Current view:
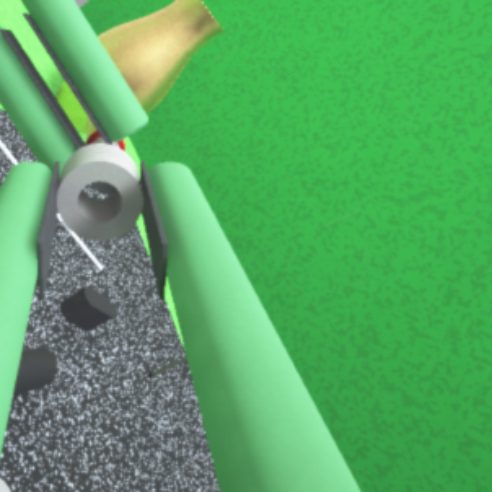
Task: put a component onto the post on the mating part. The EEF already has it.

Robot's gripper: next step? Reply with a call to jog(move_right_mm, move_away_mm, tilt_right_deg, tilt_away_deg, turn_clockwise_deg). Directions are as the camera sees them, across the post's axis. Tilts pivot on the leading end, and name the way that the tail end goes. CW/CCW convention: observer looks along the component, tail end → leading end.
jog(1.9, 0.1, 0, 0, 0)
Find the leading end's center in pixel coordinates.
[99, 180]
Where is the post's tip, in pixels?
[107, 180]
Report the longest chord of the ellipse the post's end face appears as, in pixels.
32 px
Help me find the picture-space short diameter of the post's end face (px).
30 px
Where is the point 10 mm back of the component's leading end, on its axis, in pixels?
[99, 196]
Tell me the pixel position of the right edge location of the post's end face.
[123, 179]
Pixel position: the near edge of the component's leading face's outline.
[98, 143]
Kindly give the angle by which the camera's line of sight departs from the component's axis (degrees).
21°
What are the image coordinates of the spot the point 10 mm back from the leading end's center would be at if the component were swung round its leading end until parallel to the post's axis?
[100, 195]
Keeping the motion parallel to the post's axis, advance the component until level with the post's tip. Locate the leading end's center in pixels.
[99, 180]
